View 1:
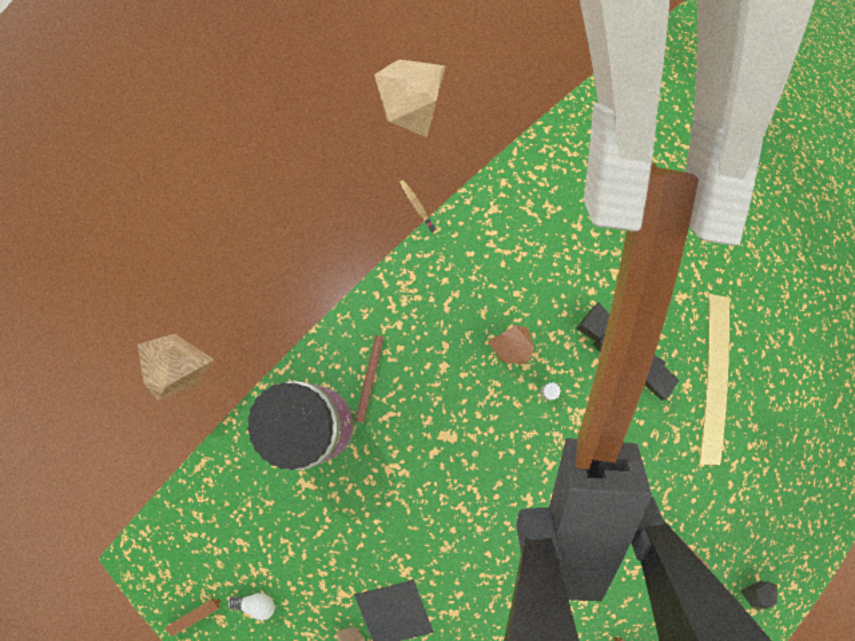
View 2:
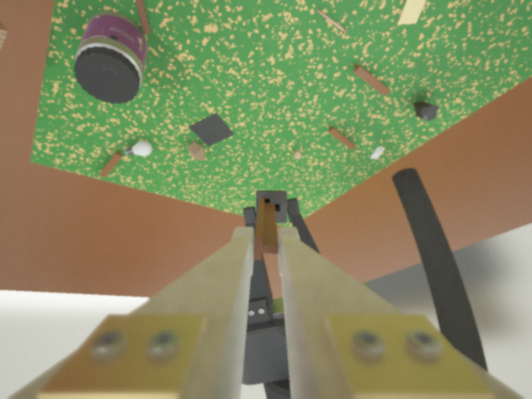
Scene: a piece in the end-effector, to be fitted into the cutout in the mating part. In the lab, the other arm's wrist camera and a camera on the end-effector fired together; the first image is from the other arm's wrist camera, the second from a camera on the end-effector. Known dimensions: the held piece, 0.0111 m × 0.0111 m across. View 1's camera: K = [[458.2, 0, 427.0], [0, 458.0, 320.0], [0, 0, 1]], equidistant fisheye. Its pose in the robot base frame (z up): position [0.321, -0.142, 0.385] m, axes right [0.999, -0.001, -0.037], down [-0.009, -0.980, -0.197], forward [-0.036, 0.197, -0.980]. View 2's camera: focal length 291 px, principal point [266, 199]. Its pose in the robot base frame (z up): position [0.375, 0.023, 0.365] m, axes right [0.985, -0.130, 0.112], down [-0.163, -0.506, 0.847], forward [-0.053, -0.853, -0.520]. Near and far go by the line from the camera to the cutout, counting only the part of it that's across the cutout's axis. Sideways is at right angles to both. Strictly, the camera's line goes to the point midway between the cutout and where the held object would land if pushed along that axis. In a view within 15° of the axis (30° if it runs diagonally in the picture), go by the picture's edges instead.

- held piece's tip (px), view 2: [266, 205]
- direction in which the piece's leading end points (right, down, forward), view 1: [0.02, 0.84, 0.55]
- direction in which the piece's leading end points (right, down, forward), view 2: [0.00, -0.24, 0.97]
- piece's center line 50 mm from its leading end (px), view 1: [643, 297]
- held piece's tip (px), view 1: [595, 454]
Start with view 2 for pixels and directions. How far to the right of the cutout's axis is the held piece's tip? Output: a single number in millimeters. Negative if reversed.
-3.6
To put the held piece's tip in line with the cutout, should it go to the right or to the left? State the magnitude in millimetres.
right, 3.6 mm
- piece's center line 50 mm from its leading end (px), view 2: [266, 229]
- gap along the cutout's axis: 1.8 mm
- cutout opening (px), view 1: [607, 464]
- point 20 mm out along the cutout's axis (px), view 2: [272, 210]
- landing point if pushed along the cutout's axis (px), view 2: [266, 205]
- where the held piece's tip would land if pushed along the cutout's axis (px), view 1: [594, 459]
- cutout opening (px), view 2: [271, 207]
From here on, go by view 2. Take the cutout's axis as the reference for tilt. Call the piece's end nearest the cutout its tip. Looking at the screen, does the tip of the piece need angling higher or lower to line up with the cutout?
Lower
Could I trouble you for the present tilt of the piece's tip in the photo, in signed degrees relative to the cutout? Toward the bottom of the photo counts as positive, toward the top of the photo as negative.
-11°
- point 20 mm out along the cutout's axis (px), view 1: [624, 403]
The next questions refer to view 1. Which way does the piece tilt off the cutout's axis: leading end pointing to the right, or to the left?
left
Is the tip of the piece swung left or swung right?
It's swung left.
